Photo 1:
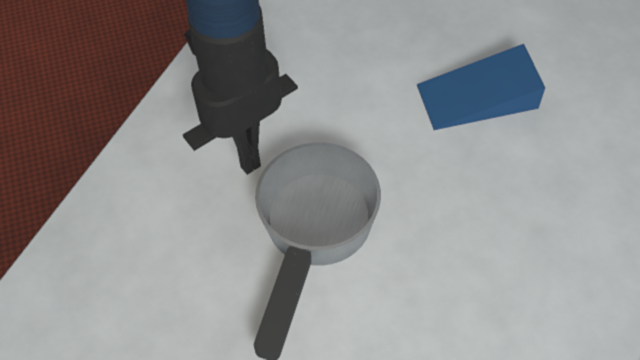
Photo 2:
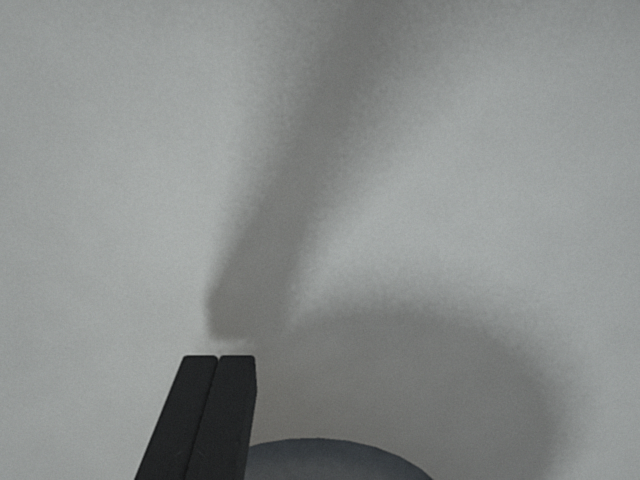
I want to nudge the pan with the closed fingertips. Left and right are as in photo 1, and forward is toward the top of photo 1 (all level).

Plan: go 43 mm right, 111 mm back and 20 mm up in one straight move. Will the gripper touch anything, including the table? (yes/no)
yes
